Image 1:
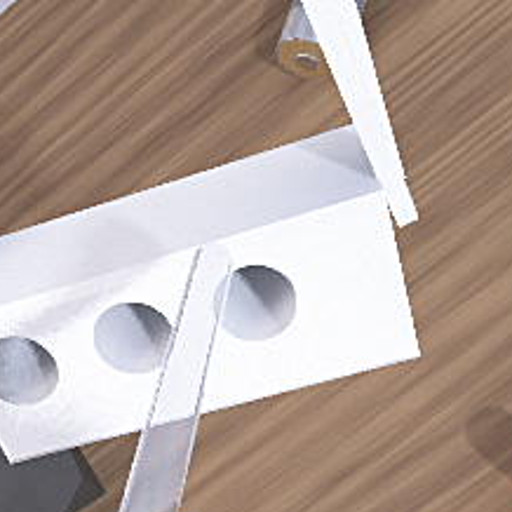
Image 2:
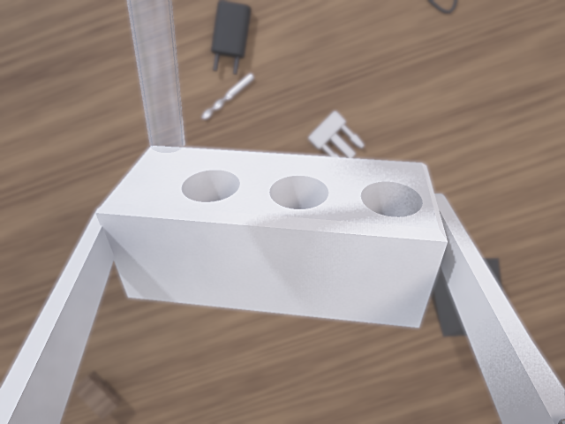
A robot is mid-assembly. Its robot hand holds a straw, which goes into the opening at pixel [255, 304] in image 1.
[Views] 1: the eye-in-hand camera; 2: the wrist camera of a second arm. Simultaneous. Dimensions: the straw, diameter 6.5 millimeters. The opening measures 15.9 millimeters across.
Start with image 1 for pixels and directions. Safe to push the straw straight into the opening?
Not yet. Tilt the straw's tail end 6° to the right, pivoting on its tip. Move the straw 7 mm to the right and 21 mm further from the camera. Then guide it straight in.
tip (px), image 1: (213, 262)
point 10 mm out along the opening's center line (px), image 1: (255, 331)
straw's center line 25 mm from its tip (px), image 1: (191, 344)
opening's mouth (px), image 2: (210, 185)
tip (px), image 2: (167, 143)
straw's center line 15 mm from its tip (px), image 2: (157, 66)
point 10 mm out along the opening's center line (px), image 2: (206, 152)
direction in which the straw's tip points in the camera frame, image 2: [-0.09, 0.75, 0.65]
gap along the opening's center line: 24 mm
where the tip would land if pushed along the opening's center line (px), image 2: (187, 237)
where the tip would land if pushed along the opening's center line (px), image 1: (215, 196)
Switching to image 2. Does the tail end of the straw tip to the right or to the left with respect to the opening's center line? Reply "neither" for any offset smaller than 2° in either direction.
right
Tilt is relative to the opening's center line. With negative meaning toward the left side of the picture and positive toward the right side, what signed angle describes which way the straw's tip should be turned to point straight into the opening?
+4°
